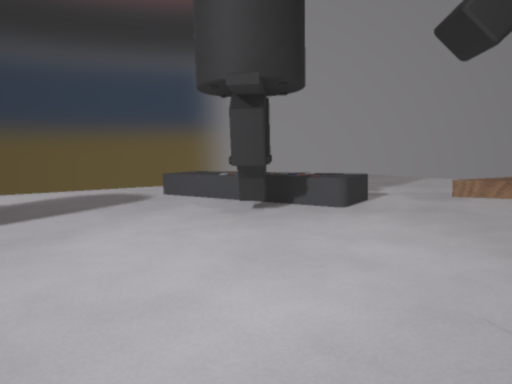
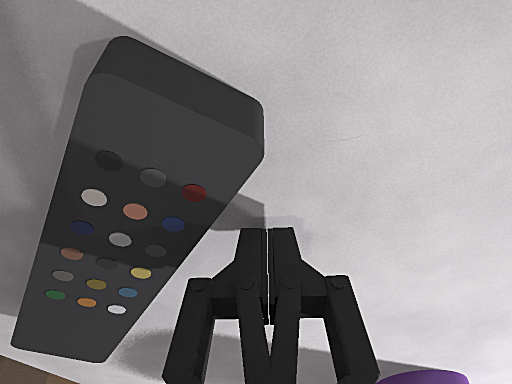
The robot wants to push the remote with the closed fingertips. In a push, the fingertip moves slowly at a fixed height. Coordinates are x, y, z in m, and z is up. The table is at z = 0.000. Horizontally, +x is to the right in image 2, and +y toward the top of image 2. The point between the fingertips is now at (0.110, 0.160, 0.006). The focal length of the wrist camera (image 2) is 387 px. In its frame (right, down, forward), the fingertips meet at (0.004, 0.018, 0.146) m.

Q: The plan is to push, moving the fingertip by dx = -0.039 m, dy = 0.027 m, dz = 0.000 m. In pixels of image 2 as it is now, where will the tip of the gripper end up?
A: (148, 190)

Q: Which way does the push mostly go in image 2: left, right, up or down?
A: left

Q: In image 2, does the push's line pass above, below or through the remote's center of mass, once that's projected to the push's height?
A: Above it

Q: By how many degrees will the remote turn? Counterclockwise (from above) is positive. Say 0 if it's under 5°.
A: 23

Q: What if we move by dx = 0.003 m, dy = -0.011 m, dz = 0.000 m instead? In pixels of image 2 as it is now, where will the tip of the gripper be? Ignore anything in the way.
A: (275, 257)

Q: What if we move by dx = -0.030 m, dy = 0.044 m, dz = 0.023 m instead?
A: (155, 208)
